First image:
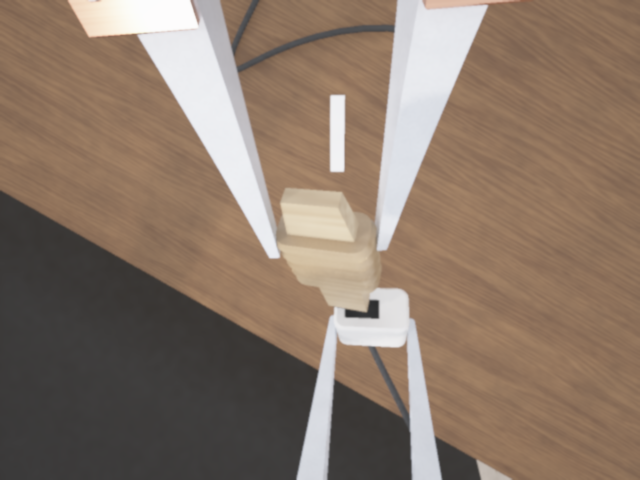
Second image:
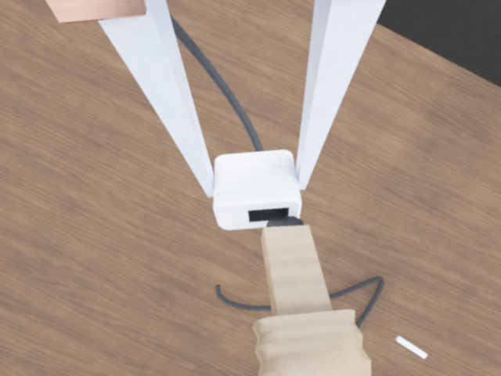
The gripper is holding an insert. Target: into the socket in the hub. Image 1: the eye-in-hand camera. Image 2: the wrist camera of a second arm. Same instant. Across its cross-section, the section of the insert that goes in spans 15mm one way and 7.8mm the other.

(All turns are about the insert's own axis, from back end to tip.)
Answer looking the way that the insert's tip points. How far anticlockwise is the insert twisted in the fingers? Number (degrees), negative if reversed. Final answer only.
-17

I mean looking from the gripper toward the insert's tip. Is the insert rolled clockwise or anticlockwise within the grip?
clockwise

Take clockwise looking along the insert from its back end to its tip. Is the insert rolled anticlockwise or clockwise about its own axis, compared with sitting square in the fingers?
clockwise

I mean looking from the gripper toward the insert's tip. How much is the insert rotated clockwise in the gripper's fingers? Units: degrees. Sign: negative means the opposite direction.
+17
